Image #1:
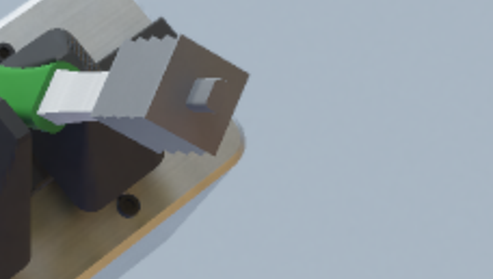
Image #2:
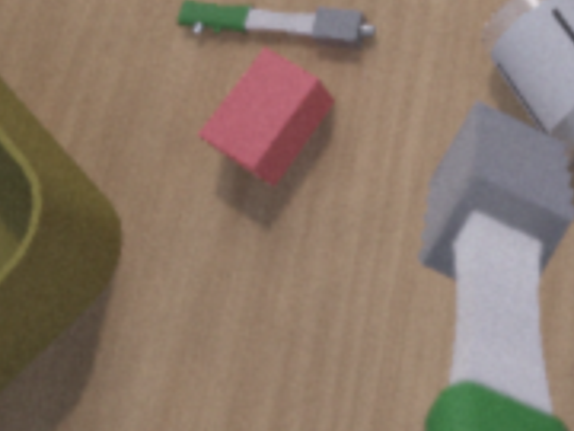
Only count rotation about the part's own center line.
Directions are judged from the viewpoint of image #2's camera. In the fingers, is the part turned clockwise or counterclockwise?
Clockwise
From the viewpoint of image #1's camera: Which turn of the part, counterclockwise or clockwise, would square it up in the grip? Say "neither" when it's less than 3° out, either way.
Clockwise
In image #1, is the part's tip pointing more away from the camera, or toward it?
Toward
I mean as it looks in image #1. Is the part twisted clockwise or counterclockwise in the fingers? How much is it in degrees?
Counterclockwise, 31°
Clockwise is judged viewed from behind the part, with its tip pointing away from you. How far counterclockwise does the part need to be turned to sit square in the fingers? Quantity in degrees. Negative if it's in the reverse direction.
31
